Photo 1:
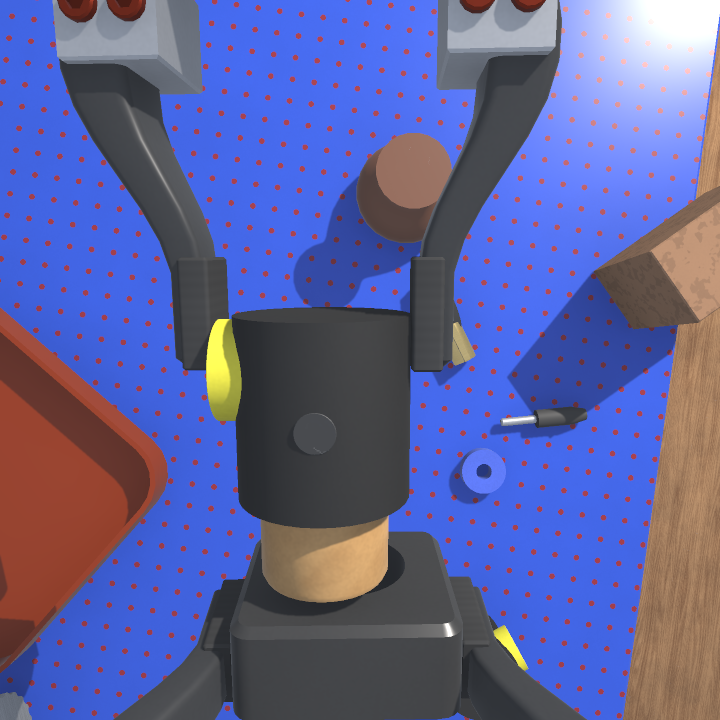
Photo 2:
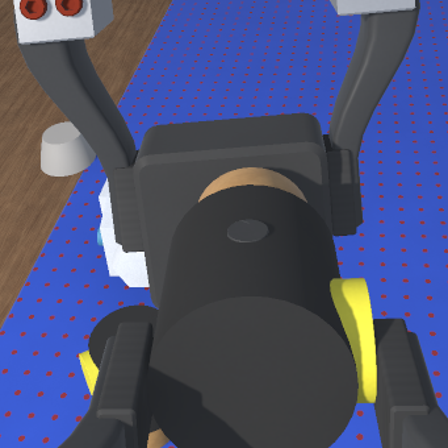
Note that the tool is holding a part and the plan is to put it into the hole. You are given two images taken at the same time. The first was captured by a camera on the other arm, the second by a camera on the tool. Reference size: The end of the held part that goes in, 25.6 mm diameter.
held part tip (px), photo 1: [325, 569]
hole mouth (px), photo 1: [346, 563]
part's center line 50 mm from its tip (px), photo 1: [322, 326]
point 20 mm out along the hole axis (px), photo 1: [346, 477]
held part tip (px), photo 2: [252, 217]
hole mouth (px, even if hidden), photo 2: [238, 247]
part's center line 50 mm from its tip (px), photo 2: [252, 377]
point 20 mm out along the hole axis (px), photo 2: [236, 300]
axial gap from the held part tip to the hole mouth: 4.2 mm
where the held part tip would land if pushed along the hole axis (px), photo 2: [252, 207]
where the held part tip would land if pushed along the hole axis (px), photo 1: [325, 588]
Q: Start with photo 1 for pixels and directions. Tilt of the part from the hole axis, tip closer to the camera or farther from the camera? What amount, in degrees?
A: closer, 1 degree
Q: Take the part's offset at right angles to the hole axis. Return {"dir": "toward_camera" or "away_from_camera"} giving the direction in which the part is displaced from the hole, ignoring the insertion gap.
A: {"dir": "toward_camera"}
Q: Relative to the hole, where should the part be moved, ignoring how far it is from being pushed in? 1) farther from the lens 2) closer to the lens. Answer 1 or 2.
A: 1
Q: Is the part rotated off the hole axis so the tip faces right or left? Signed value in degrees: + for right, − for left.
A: 0
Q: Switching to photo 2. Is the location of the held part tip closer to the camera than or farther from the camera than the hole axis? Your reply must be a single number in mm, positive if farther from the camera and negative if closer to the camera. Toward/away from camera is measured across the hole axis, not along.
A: -10.4
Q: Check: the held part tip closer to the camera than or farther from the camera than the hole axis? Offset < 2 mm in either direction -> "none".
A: closer
